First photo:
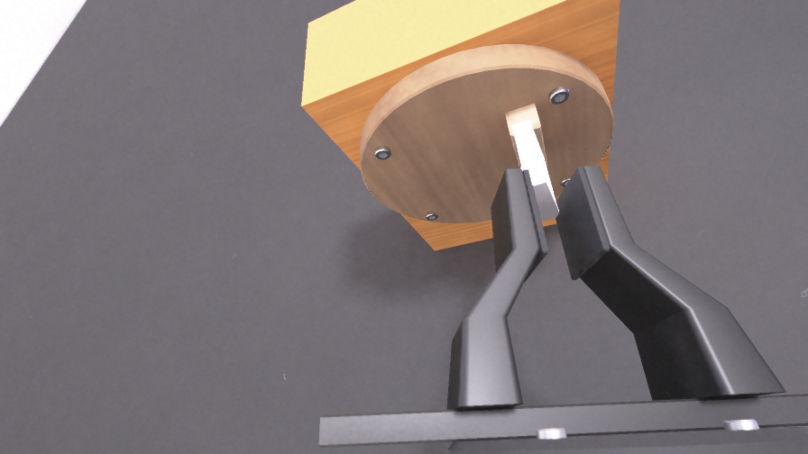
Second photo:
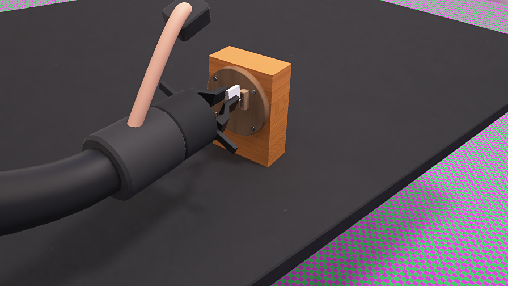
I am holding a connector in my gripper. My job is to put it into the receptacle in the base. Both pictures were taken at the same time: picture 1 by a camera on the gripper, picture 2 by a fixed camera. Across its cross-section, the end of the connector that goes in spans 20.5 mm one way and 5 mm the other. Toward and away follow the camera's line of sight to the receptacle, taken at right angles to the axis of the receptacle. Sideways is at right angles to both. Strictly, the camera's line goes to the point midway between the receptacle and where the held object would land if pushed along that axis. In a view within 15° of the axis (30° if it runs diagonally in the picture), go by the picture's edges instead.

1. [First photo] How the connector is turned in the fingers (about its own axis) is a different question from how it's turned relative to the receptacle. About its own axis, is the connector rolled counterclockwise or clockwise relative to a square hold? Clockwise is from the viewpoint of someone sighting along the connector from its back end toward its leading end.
Counterclockwise
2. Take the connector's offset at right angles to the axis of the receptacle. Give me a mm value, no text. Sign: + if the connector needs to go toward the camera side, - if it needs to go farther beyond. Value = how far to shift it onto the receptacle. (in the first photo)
-15
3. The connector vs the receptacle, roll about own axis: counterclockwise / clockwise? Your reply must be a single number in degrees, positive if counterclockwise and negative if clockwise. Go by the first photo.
5.8
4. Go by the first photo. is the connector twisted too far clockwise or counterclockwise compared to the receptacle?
counterclockwise
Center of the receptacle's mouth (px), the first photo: (530, 152)
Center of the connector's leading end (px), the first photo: (528, 141)
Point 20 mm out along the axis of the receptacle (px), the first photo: (543, 200)
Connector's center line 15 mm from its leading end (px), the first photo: (538, 180)
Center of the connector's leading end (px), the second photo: (238, 92)
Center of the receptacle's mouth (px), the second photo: (241, 101)
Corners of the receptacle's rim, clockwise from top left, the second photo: (239, 93), (243, 94), (243, 108), (239, 107)
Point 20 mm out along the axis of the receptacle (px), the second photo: (232, 107)
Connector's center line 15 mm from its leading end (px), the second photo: (231, 96)
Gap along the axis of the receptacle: 6 mm
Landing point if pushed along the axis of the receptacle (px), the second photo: (241, 90)
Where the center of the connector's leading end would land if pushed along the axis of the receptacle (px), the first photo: (524, 126)
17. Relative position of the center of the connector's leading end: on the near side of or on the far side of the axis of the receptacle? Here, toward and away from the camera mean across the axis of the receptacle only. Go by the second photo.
Near side
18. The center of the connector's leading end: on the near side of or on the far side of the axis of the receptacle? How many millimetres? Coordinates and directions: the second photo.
Near side, 10 mm
